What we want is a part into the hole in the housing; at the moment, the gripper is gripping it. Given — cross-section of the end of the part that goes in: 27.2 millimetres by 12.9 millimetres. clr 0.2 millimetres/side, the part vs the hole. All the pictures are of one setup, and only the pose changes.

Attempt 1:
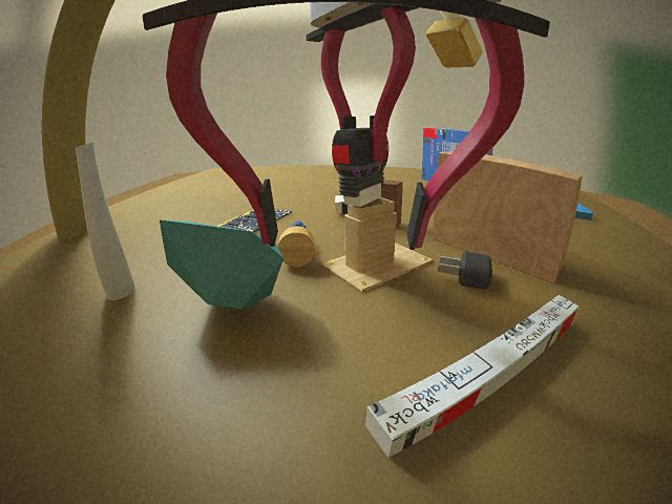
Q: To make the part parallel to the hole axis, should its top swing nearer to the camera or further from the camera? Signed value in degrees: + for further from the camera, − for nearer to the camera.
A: 1

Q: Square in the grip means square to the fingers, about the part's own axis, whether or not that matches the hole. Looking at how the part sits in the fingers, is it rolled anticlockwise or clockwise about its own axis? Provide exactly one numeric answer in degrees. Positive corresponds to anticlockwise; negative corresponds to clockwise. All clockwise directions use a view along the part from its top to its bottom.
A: 18

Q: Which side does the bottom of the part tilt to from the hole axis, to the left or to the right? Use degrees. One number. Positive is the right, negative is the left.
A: 2

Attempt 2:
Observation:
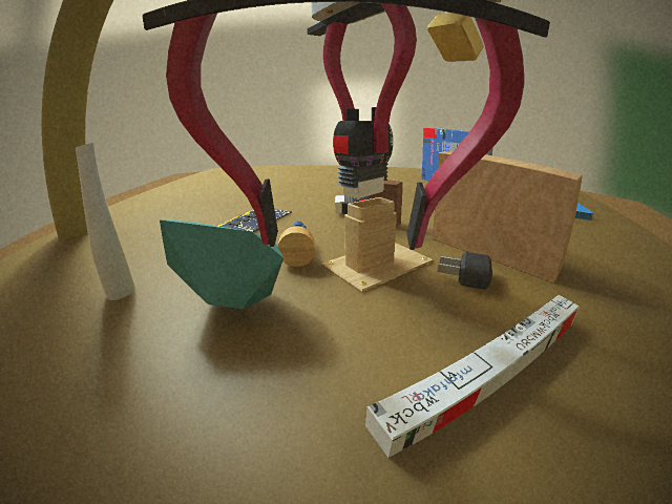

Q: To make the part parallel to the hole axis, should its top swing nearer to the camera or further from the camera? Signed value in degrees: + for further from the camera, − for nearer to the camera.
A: 0

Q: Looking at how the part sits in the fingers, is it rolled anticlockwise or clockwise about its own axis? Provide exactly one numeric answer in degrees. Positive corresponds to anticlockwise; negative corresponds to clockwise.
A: 11

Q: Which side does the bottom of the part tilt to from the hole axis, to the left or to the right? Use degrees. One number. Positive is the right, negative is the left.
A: 0

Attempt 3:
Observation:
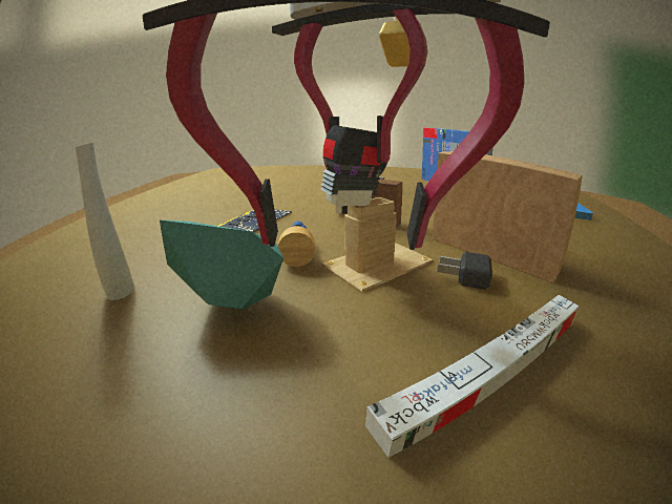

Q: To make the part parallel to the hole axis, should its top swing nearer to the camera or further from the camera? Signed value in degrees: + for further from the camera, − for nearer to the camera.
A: 0

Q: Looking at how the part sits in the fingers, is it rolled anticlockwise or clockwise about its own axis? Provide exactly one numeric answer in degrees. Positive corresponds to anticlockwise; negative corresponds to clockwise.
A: -29

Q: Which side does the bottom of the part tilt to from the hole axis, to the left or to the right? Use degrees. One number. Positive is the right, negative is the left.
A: -11

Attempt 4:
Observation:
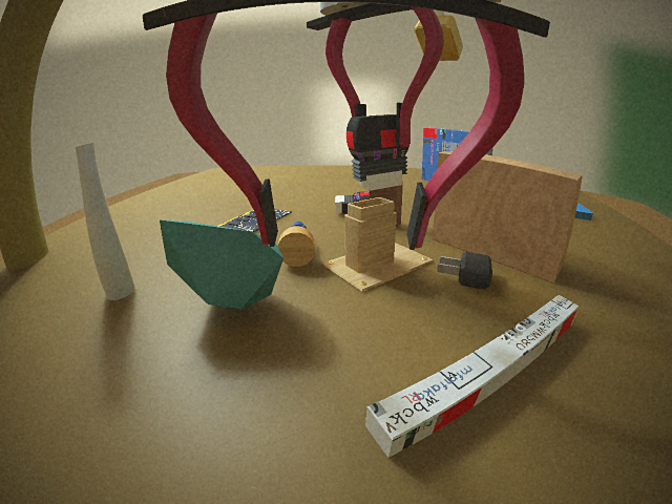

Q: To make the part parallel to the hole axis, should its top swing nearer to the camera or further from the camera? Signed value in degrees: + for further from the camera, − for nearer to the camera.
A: 4

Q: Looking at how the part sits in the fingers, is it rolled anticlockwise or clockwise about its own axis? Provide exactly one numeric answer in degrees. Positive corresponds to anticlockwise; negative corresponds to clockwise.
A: -29

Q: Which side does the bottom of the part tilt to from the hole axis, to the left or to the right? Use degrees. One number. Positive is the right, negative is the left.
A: 4

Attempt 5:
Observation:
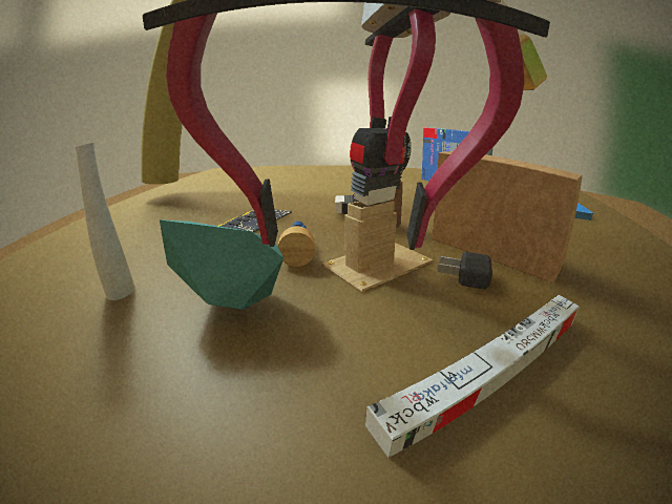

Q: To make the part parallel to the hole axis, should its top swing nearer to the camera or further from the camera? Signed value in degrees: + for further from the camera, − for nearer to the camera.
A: 7

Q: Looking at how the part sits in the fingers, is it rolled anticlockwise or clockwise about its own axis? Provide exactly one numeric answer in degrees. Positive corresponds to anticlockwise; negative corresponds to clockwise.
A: 27

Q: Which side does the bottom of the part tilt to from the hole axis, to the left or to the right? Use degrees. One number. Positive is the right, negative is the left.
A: -7

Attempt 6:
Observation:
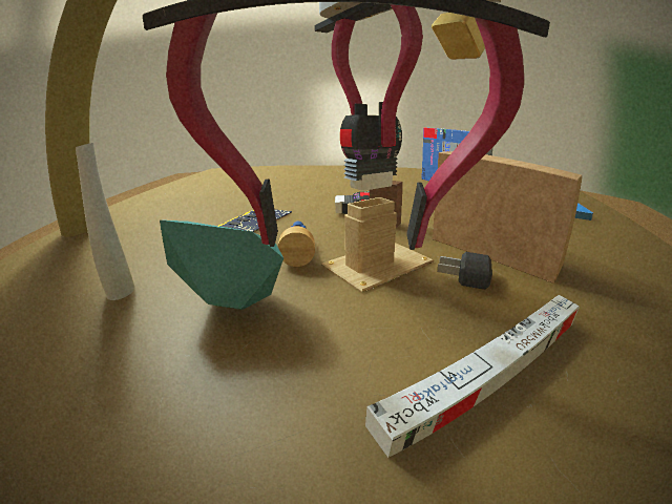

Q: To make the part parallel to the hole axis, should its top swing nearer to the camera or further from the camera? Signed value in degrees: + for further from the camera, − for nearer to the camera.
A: 0

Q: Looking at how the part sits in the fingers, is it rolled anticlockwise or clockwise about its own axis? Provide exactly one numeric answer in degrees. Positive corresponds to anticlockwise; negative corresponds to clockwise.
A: 0

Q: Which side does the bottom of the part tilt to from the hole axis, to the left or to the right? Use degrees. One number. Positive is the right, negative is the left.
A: 0

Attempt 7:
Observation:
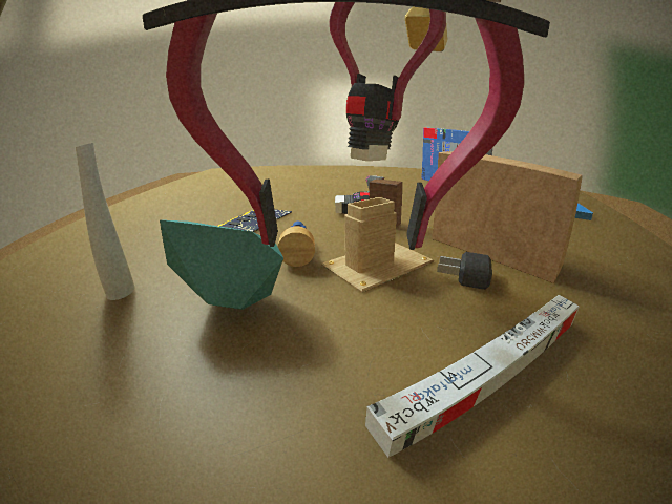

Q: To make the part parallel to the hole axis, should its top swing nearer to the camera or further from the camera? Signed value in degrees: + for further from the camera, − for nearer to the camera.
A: -1

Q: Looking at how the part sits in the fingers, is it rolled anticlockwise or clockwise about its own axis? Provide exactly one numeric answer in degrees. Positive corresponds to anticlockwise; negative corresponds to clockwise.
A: -5

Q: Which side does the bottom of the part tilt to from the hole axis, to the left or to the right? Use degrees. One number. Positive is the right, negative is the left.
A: -7

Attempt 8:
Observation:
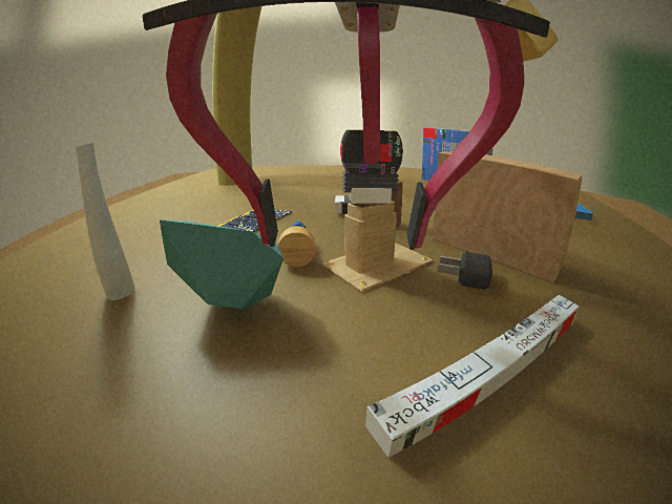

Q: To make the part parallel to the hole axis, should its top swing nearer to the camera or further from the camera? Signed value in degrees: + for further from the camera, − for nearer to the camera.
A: -3

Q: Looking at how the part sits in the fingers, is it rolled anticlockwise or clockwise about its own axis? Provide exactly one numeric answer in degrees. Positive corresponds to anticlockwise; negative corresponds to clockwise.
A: 12

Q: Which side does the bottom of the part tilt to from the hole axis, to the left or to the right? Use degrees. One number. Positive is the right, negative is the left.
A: -1
